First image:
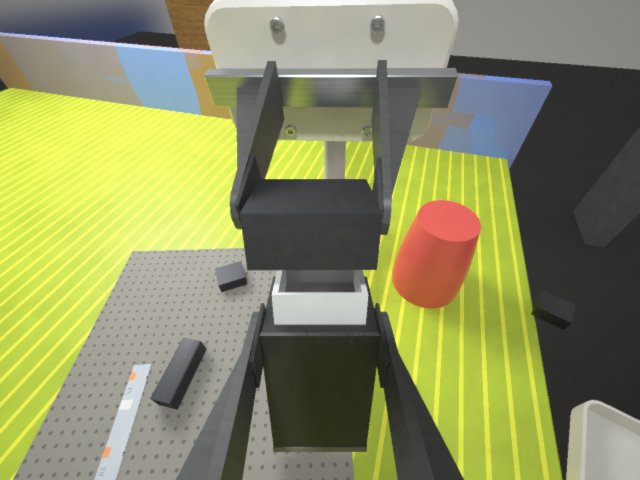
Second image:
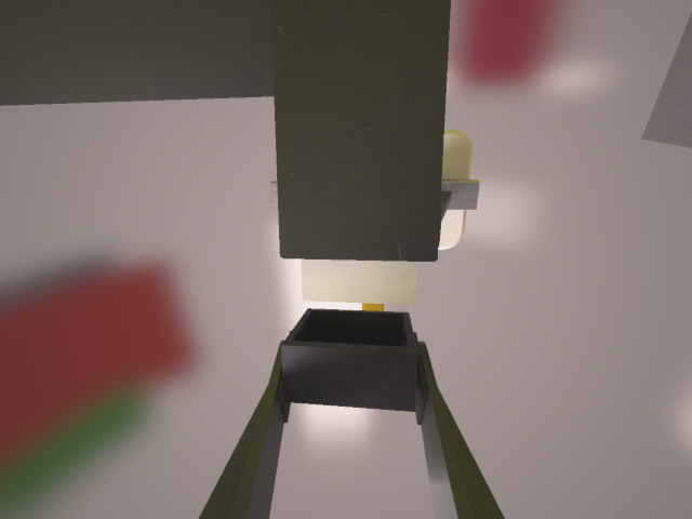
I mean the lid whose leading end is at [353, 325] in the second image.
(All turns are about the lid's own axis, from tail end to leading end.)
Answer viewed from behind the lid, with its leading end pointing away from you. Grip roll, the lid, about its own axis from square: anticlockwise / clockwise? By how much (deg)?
Anticlockwise, 6°

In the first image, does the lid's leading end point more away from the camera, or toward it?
Away

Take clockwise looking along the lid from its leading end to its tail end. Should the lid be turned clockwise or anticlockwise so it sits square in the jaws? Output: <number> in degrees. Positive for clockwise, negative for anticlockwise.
-6
